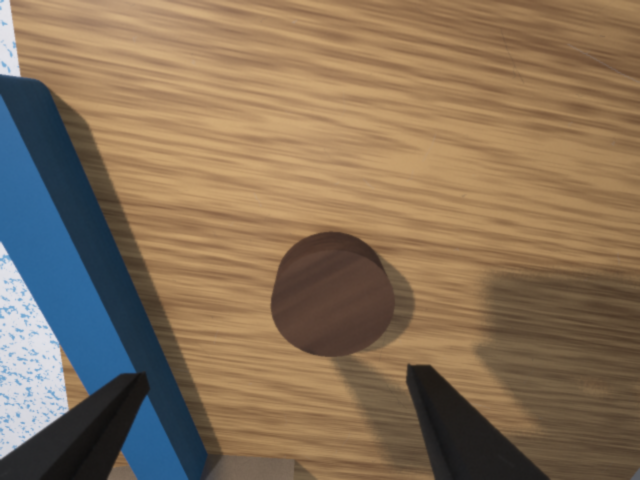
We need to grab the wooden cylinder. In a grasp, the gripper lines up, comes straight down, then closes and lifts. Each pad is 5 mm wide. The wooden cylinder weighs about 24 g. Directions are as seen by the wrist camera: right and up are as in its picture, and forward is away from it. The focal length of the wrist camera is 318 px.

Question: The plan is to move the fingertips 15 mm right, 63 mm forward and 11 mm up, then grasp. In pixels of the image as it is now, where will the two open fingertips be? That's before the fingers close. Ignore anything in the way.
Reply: [260, 290] and [400, 286]

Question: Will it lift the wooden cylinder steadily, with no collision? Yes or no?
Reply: Yes

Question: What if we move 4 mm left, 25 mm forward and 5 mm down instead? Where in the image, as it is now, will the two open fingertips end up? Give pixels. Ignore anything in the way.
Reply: [180, 359] and [373, 354]

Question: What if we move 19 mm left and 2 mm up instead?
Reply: [65, 370] and [324, 363]

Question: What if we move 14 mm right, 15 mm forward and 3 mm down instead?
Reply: [226, 368] and [441, 362]

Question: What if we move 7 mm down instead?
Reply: [148, 409] and [406, 401]

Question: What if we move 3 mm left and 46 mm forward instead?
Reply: [207, 326] and [366, 321]

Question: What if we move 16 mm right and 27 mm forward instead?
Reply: [245, 341] and [433, 336]
